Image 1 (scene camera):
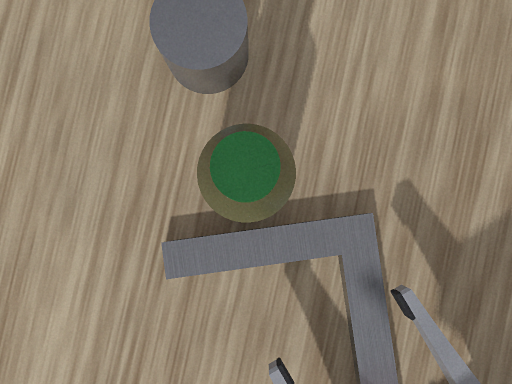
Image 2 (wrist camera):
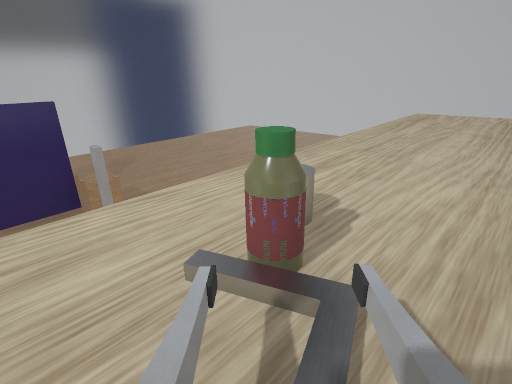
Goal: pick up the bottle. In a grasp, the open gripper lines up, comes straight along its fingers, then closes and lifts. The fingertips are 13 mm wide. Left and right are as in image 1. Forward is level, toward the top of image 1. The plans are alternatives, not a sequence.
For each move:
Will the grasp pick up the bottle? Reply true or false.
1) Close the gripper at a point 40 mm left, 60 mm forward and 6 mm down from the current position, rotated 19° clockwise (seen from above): false
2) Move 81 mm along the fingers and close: true
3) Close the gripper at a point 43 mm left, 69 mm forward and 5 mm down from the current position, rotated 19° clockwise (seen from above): true
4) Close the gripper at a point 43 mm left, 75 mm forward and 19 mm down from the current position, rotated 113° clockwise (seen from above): true
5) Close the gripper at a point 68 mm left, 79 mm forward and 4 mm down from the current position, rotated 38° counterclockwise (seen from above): true
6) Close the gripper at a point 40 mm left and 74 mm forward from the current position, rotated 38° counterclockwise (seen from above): true
